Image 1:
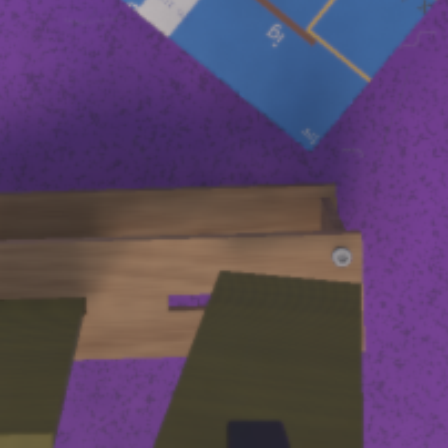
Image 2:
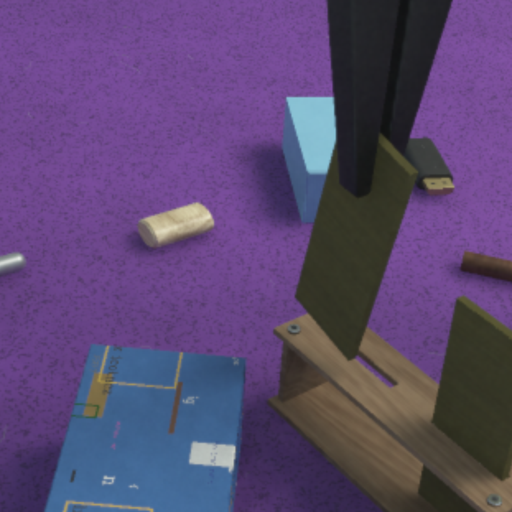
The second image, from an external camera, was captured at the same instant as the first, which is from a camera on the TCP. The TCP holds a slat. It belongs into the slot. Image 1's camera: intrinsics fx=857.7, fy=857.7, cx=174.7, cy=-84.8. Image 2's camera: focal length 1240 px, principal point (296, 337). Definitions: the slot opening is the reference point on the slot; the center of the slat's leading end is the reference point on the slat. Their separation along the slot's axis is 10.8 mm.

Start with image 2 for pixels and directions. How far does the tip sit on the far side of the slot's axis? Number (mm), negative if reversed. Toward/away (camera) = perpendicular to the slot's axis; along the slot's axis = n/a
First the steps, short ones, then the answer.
Image 2: tip at (324, 327), slot at (363, 359)
Image 1: tip at (289, 283), slot at (236, 301)
Let g be the gap along the axis, d the offset away from image 2's camera, and s the offset to the right in image 2
s ≈ -15.7 mm
In image 2 it looks 9.6 mm out along the axis: 0.77 g + 0.64 d + 0.01 s = 9.6
In image 1 it looks 13.6 mm across the axis (right is positive): 0.63 d - 0.77 s = 13.6
Solving: g = 10.7 mm, d = 2.4 mm
=> +2.4
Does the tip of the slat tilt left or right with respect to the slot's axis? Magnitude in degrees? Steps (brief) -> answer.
Tip at (324, 327)
50 mm back along its center line: (353, 232)
If it were straight, that would be at (337, 214)
The difference has a component of 17.5 px right
At about 2.92 px/mm, that's 17.5 / 2.92 = 6.0 mm
Its rear end leans asin(6.0 / 50) = 7° that way, so its tip points left
=> Left, 7 degrees
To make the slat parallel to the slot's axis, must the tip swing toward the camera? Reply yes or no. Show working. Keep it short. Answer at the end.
Tip at (324, 327)
50 mm back along its center line: (353, 232)
If it were straight, that would be at (337, 214)
The difference has a component of 13.2 px toward the camera
At about 1.62 px/mm, that's 13.2 / 1.62 = 8.1 mm
Its rear end leans asin(8.1 / 50) = 9° that way, so its tip points away from the camera
=> Yes
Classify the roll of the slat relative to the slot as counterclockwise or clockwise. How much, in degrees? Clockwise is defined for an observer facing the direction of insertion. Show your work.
Across its tip, its midline runs from (298, 295) to (352, 359)
Matched to the slot, that would run from (296, 296) to (353, 359)
So it's rolled about 2° clockwise
=> Clockwise, 2 degrees
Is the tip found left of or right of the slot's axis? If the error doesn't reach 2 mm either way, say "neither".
Left
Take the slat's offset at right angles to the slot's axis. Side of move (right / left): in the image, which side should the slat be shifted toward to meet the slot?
Right
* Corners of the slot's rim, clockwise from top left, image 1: (168, 295), (304, 292), (304, 307), (168, 311)
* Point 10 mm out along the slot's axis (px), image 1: (238, 321)
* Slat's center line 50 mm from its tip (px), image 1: (269, 395)
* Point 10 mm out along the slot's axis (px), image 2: (366, 338)
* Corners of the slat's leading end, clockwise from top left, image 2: (294, 297), (301, 294), (356, 358), (348, 361)
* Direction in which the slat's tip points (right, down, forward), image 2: [-0.18, 0.64, 0.75]
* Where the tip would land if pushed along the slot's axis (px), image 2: (322, 349)
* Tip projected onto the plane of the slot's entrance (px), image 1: (284, 264)
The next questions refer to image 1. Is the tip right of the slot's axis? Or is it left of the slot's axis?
Right
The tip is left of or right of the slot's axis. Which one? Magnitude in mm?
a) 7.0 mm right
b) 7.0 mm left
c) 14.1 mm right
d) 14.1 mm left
c
